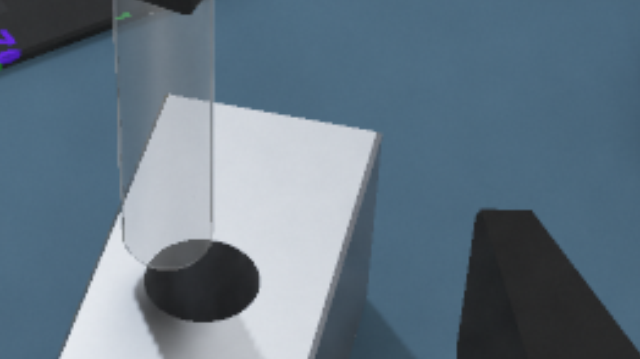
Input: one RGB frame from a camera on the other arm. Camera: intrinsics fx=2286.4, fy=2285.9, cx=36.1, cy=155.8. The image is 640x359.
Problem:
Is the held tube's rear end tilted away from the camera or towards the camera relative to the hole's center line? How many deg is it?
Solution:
Towards, 2.5 degrees

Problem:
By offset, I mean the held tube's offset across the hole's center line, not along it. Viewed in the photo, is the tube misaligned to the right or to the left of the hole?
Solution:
Left

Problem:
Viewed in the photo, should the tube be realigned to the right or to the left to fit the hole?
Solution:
Right

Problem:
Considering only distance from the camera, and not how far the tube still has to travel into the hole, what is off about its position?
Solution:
It is too far from the camera

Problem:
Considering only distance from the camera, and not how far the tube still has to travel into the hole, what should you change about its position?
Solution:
Move it closer to the camera
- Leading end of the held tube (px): (167, 239)
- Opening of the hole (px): (201, 279)
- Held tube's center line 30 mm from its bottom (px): (164, 51)
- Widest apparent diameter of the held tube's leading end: 82 px
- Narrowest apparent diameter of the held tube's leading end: 60 px
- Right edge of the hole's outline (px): (260, 281)
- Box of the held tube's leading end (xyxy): [126, 210, 208, 270]
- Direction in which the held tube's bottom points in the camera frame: [0.05, 0.71, 0.71]
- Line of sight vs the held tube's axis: 42.9 degrees
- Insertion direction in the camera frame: [0.03, 0.74, 0.68]
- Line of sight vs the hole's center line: 44.4 degrees
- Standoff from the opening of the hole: 5.1 mm
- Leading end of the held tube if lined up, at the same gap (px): (202, 249)
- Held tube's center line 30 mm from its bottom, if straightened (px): (169, 43)
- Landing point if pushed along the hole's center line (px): (167, 270)
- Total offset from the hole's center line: 4.4 mm
